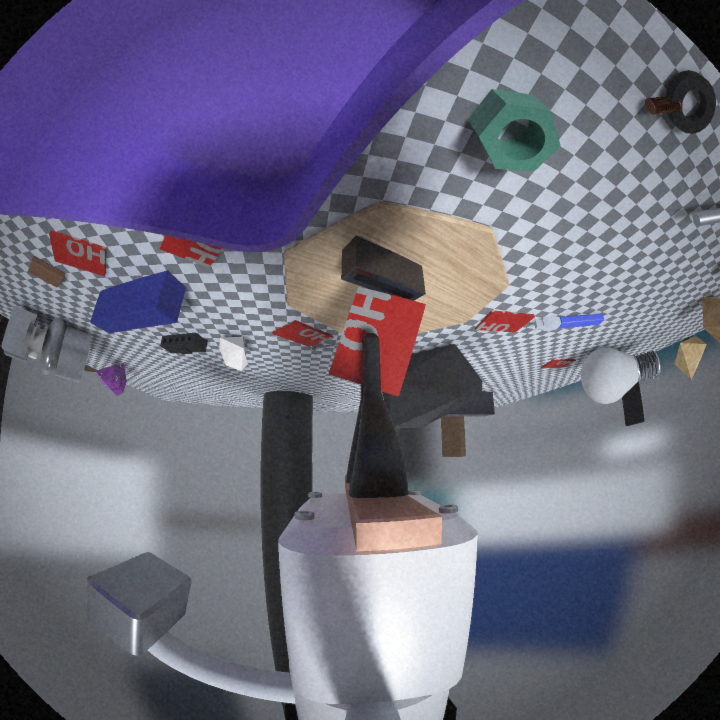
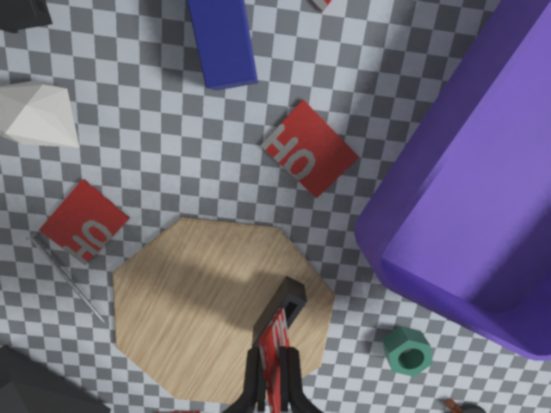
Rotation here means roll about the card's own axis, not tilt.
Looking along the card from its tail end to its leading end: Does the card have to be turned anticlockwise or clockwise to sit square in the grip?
clockwise

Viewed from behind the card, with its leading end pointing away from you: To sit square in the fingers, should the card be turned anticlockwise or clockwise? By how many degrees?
10 deg clockwise

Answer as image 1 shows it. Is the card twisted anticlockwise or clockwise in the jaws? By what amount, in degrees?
10 deg anticlockwise
